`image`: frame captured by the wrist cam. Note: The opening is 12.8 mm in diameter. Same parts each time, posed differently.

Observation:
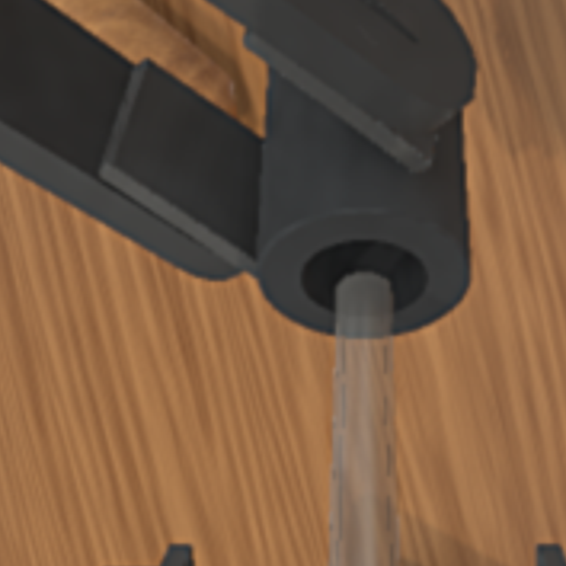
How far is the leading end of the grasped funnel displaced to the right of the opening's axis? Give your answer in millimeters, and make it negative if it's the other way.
0
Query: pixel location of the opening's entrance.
(364, 279)
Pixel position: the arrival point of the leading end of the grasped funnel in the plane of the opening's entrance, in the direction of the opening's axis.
(364, 279)
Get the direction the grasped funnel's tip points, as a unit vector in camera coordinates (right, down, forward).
[0.00, -0.86, 0.51]

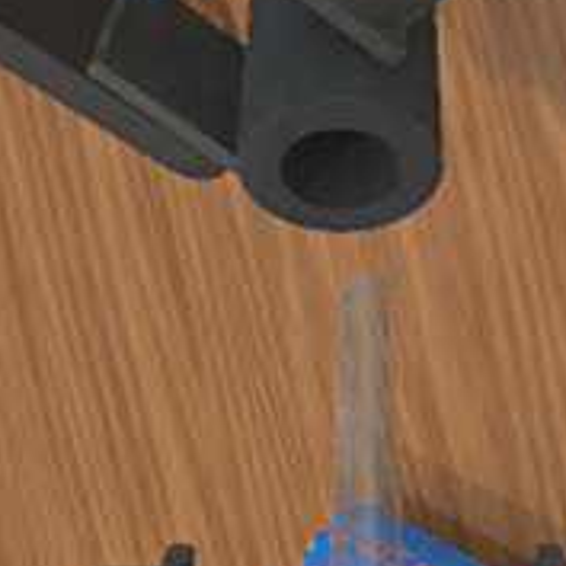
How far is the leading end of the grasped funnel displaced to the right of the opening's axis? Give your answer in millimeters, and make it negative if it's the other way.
3
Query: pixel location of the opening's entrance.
(340, 170)
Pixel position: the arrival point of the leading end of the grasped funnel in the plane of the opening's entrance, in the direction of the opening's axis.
(365, 179)
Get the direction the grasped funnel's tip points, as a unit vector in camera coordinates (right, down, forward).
[0.00, -0.86, 0.51]

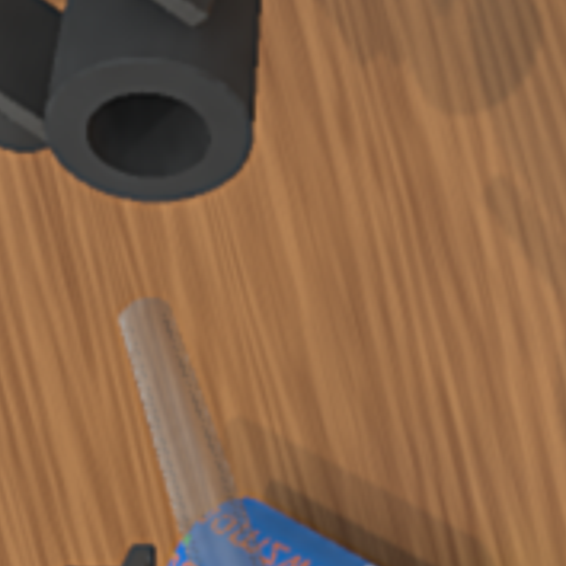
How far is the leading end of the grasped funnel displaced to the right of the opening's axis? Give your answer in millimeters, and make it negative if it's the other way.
2
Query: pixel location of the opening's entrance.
(148, 136)
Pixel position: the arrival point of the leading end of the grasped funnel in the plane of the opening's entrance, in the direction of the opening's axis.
(157, 199)
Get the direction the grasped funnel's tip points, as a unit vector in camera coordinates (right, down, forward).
[-0.32, -0.79, 0.53]
